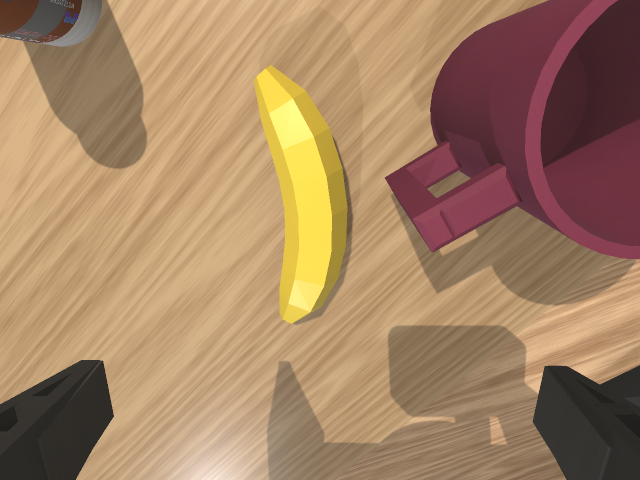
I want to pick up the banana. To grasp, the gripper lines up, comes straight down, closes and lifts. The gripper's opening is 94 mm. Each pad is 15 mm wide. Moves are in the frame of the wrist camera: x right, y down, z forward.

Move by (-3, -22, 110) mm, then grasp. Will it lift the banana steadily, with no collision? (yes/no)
yes
